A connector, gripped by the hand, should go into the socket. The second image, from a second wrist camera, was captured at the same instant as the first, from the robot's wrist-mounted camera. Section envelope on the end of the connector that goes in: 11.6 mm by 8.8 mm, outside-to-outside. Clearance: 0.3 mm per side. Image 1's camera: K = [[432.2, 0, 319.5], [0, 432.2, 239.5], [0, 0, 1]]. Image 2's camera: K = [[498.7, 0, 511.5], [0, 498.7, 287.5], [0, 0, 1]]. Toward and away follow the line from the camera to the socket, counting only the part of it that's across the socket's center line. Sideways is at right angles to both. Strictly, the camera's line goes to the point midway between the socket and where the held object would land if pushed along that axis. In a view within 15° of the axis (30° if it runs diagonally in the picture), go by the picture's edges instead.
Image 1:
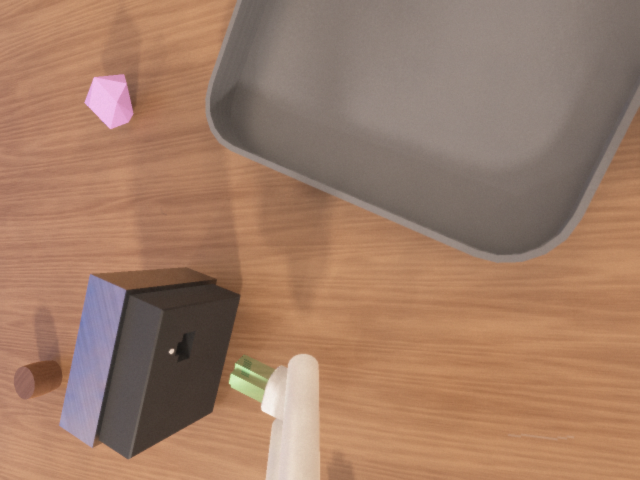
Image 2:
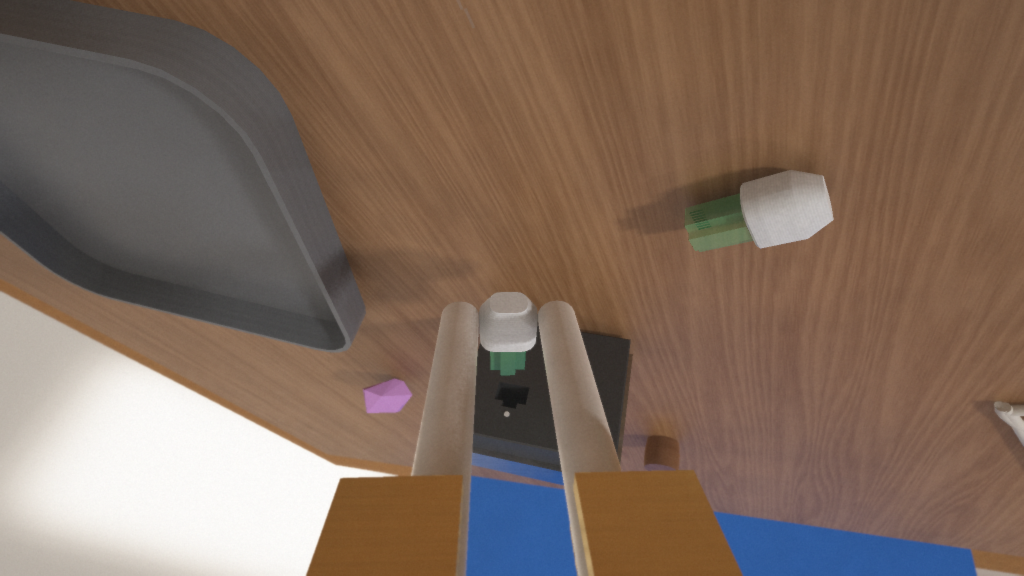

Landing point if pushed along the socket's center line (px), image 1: [188, 346]
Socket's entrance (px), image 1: [186, 346]
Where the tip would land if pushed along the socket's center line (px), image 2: [513, 390]
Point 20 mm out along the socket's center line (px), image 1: [225, 364]
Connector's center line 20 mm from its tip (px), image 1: [282, 393]
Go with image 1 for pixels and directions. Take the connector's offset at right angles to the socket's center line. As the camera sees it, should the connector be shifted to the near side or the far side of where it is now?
the near side
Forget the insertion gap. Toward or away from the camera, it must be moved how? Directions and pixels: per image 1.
Toward the camera
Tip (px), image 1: [237, 370]
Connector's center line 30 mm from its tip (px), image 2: [508, 307]
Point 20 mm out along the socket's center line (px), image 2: [506, 370]
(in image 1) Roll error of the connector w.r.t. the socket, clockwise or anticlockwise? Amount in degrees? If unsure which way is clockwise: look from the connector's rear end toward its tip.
Anticlockwise, 15 deg
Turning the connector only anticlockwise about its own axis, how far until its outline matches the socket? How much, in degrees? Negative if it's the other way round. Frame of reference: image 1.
-15
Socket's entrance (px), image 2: [512, 393]
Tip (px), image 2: [507, 361]
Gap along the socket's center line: 25.1 mm
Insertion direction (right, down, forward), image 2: [0.09, 0.57, 0.82]
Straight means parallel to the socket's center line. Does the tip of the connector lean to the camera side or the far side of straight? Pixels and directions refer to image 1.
It leans to the camera side, by 9°.
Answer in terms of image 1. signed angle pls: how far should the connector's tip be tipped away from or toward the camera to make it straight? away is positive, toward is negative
+9°
